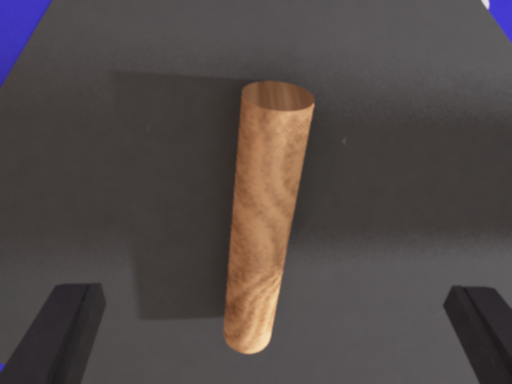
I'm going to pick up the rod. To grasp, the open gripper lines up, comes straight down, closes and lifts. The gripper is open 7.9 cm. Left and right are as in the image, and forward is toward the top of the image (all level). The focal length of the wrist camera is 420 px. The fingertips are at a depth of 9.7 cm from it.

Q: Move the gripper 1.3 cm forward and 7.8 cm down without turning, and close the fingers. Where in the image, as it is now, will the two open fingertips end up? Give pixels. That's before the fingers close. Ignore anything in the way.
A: (155, 97) and (373, 103)

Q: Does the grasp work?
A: Yes
